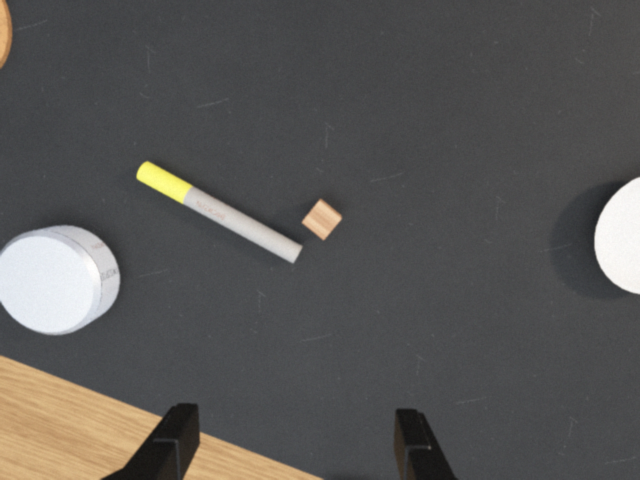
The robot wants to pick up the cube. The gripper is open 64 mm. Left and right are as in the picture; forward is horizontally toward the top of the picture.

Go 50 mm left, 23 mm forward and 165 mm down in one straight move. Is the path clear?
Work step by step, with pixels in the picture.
Path of the gripper's tip: (296, 426) to (248, 252)
Height above the table: 203 mm to 38 mm
Nothing is in the way.
Answer: Yes.
